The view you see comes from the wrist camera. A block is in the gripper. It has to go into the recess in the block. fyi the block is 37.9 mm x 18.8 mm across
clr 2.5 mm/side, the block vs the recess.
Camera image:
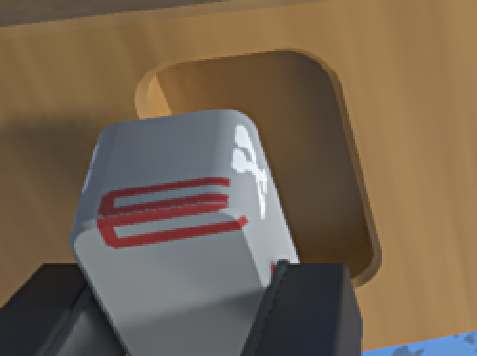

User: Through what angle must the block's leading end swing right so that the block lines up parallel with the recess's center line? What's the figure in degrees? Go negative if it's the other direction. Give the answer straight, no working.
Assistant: 0
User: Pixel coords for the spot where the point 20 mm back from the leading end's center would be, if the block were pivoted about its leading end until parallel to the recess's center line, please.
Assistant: (202, 330)
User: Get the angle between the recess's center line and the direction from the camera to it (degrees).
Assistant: 38°
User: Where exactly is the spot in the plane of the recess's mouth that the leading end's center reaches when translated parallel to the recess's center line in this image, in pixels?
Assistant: (218, 195)
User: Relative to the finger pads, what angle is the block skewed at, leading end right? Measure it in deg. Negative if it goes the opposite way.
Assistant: -14
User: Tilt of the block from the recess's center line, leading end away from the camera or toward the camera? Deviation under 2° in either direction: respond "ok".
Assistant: ok
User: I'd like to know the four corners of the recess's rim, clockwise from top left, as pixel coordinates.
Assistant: (131, 73), (323, 49), (380, 280), (227, 306)
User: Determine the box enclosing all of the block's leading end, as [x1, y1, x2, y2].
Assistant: [97, 107, 308, 326]
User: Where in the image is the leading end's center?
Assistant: (214, 226)
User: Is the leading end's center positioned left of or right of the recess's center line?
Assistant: Left
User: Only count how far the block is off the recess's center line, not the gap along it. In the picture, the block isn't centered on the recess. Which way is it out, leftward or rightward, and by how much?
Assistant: Leftward, 7.0 mm
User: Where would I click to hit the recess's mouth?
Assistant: (271, 189)
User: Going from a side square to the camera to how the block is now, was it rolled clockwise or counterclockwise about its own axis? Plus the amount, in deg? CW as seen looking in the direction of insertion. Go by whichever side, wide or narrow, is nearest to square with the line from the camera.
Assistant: Counterclockwise, 20°
